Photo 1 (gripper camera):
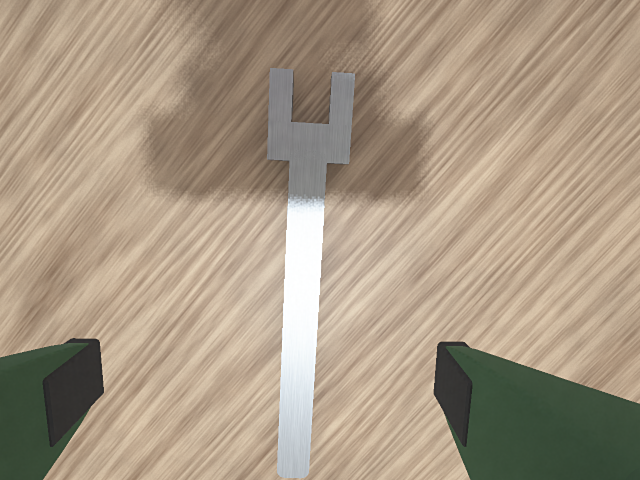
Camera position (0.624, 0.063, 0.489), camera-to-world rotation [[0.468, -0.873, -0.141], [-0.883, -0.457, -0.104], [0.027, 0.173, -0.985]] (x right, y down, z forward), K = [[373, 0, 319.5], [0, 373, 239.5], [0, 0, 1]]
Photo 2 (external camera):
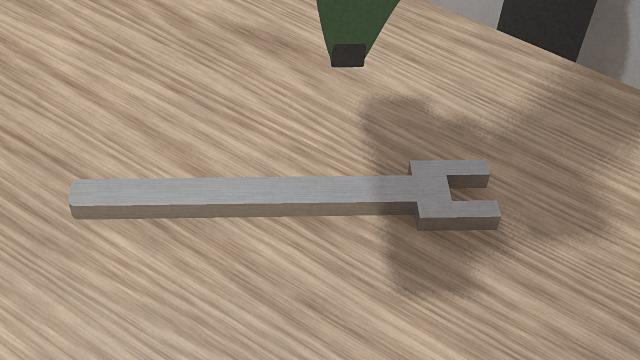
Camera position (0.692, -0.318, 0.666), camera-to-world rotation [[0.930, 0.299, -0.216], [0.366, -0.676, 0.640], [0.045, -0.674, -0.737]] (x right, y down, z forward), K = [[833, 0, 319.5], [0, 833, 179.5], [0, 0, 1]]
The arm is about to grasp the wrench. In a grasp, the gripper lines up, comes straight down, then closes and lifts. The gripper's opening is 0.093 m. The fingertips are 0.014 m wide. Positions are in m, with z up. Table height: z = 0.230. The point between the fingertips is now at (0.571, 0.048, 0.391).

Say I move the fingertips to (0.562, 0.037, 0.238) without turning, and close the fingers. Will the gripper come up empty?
No.

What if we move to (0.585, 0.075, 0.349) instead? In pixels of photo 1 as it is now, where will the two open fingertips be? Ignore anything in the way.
(109, 248) and (355, 252)

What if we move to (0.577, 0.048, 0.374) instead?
(138, 326) and (425, 329)
